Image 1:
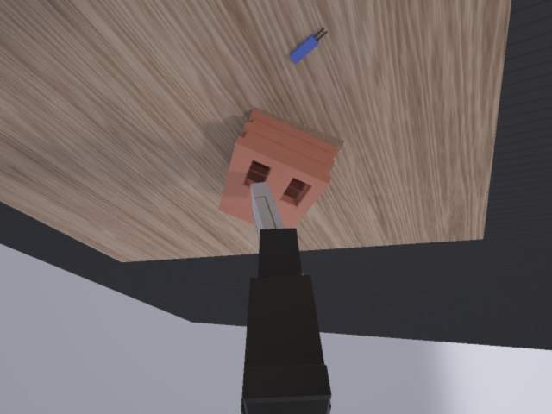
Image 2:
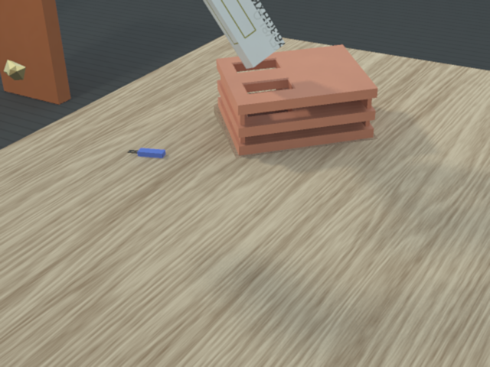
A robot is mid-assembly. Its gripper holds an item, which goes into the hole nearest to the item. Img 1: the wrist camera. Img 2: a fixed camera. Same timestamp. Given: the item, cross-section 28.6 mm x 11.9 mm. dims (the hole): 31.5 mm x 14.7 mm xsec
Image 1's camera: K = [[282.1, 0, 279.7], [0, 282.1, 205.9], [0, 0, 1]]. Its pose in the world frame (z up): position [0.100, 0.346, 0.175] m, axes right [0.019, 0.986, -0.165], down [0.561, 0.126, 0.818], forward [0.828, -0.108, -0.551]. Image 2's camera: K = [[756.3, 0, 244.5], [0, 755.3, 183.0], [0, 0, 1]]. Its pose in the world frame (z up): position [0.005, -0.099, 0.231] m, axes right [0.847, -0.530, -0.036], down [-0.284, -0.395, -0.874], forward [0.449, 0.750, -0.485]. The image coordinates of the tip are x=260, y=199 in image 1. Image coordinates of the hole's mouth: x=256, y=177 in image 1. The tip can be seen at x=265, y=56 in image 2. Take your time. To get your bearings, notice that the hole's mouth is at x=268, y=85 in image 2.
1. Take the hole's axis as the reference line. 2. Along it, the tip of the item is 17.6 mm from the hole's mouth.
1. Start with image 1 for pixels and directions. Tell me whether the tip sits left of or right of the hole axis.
Right
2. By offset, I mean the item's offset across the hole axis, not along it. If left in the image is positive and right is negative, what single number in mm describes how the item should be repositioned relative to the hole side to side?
+9.1 mm
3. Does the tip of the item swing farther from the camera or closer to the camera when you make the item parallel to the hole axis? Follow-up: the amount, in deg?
29 degrees closer
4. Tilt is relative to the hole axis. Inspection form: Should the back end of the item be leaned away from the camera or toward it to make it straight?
The back end should be leaned 29° away from the camera.
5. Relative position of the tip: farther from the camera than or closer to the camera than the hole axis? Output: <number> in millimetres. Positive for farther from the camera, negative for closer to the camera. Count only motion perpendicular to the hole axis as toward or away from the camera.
0.6
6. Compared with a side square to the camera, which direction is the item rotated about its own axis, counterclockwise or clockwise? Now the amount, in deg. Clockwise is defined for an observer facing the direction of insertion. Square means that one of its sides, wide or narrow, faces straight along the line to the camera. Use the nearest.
11 degrees clockwise
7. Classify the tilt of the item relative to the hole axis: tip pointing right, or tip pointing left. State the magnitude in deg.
20 degrees left
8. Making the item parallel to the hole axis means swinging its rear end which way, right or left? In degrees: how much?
20 degrees left
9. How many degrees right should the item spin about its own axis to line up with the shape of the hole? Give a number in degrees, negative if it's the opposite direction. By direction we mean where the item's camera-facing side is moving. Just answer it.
20
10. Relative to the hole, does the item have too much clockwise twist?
No.
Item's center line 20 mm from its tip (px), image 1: x=264, y=215
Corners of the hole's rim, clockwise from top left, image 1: x=251, y=160, x=270, y=168, x=259, y=191, x=243, y=184
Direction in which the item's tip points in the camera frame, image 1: [-0.22, -0.55, 0.81]
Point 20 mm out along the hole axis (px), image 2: x=268, y=58
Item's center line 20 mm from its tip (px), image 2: x=250, y=30
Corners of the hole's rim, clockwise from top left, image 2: x=243, y=83, x=287, y=78, x=293, y=88, x=248, y=93
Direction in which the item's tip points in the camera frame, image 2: [0.53, 0.80, 0.29]
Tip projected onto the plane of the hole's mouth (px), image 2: x=265, y=79
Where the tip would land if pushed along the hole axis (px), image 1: x=266, y=182
